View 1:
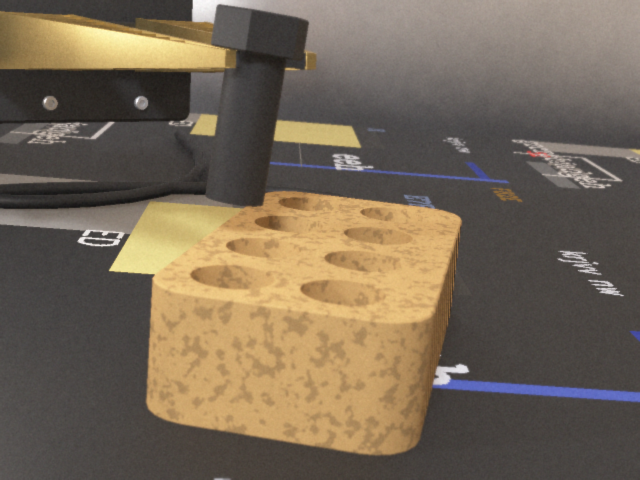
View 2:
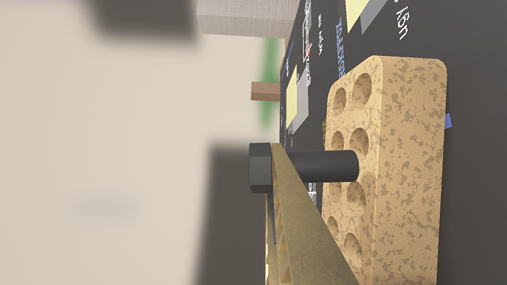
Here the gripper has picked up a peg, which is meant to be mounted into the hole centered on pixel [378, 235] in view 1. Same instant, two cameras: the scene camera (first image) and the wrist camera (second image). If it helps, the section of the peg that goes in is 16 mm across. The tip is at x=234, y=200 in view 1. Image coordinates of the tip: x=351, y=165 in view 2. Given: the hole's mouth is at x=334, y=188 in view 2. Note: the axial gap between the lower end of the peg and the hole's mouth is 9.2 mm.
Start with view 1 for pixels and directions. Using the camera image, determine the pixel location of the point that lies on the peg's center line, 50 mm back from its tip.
x=263, y=15
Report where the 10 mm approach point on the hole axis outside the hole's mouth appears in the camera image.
x=382, y=201
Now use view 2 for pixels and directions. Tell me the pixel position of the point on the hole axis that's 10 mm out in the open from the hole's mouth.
x=320, y=187
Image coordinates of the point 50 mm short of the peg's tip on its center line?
x=251, y=168
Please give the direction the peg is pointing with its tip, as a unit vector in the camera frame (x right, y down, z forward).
[1.00, -0.03, -0.05]
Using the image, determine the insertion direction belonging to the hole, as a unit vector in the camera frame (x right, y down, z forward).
[1.00, 0.05, 0.02]
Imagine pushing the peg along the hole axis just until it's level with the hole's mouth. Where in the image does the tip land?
x=369, y=166
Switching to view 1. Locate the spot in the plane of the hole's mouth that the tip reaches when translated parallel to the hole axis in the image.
x=232, y=233
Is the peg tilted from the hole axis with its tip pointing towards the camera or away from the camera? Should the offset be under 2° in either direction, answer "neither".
Towards
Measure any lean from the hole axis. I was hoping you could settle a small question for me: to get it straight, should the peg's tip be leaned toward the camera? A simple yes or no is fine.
No
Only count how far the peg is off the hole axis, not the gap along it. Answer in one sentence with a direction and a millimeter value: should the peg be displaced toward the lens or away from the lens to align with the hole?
It should be displaced 11.8 mm away from the lens.
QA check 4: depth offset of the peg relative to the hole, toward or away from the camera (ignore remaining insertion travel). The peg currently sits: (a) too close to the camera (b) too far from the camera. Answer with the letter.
a
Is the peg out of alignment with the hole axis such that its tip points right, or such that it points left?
Left
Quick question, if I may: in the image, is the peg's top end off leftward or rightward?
It is off 4.7° rightward.
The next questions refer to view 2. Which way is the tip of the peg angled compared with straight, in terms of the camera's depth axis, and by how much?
Toward the camera, 4.6°
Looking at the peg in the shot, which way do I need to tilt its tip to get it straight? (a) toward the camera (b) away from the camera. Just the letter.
b
